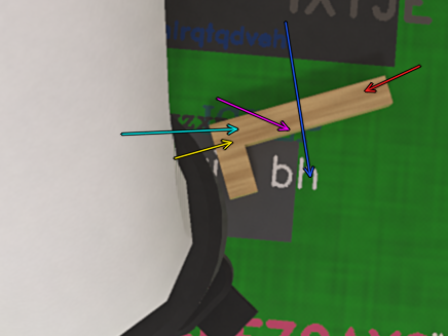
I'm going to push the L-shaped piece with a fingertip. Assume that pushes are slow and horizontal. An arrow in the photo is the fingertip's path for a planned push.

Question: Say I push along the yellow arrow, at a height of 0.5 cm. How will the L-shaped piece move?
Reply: It slides along with almost no turn.
